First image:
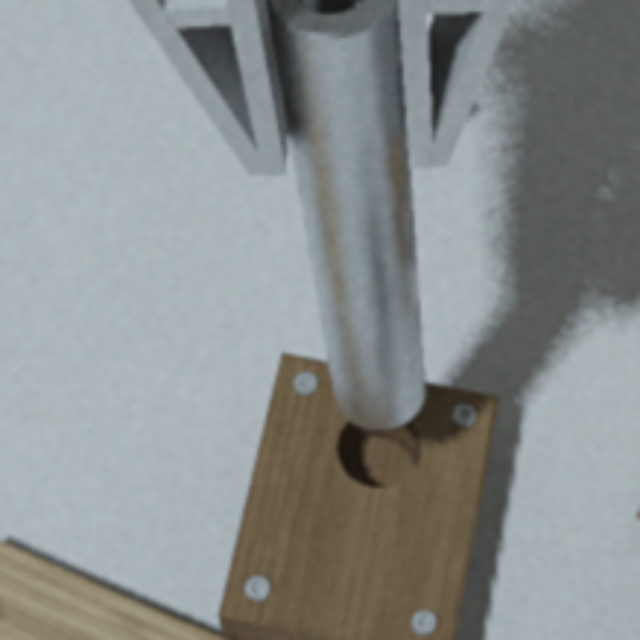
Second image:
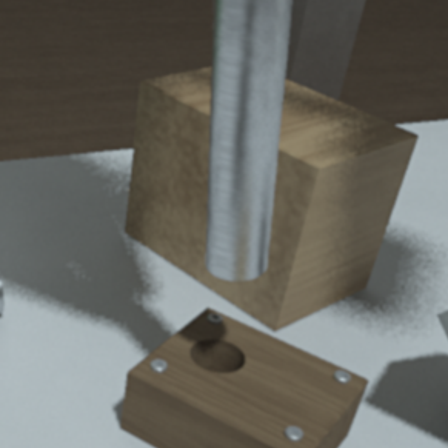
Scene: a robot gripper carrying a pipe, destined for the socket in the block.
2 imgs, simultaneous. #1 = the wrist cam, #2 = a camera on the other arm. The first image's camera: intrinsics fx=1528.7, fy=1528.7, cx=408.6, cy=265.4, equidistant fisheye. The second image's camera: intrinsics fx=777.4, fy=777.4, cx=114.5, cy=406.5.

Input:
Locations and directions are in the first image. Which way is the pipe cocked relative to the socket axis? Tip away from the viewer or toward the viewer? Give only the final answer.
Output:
Toward
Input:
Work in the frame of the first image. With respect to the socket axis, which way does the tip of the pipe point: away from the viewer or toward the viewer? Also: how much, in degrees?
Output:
Toward, 5°
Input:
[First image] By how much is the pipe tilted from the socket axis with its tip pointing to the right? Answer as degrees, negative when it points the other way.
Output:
7
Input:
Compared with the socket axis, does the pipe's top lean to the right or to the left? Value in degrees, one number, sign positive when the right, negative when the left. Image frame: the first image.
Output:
-7
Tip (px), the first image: (379, 388)
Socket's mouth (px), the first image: (378, 448)
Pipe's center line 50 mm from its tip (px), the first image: (357, 200)
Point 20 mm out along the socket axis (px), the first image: (385, 406)
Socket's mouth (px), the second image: (217, 355)
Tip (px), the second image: (236, 263)
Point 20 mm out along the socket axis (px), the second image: (232, 288)
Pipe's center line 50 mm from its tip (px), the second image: (250, 32)
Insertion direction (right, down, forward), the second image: [-0.09, 0.75, 0.65]
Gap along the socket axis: 27.2 mm
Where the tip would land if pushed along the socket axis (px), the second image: (216, 358)
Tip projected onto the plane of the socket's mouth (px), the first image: (371, 447)
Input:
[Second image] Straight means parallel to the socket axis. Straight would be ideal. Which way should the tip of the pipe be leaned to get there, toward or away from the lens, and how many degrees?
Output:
Toward the lens, 5°
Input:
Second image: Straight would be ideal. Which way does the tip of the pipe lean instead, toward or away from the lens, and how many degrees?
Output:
Away from the lens, 5°
